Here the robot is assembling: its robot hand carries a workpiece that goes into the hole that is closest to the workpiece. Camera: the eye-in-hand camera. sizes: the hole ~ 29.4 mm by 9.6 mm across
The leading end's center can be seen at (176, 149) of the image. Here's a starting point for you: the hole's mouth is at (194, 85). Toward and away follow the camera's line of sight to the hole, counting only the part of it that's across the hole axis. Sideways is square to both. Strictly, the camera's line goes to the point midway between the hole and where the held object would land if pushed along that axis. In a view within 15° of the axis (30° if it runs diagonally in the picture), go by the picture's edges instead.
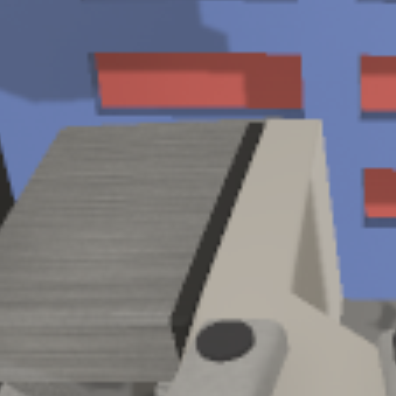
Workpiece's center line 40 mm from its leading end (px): (88, 350)
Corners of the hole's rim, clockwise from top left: (87, 52), (300, 53), (304, 118), (96, 115)
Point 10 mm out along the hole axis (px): (176, 120)
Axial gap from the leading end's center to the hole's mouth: 14.2 mm
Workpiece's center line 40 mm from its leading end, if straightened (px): (84, 349)
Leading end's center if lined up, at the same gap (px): (168, 136)
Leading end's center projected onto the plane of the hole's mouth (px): (201, 96)
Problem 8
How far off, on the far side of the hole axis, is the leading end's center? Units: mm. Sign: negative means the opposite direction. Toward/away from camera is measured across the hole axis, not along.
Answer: 1.1
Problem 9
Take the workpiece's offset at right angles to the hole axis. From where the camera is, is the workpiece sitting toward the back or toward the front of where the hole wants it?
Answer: back
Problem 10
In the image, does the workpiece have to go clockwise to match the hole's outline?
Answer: Yes.
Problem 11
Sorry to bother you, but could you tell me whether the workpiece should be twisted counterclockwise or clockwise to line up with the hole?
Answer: Clockwise
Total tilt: 1 degree
